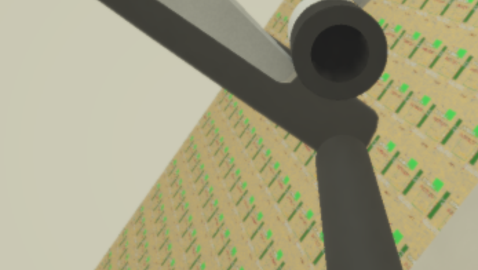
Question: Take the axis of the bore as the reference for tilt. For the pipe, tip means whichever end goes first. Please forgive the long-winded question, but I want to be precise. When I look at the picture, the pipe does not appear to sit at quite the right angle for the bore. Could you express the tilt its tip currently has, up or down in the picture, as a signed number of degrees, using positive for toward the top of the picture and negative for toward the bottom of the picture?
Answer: +5°
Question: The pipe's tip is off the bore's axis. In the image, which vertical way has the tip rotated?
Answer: Up
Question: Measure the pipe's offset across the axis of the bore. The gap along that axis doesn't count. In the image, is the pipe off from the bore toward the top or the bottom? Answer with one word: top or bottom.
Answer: bottom
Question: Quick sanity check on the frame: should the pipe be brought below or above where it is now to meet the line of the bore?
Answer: Above
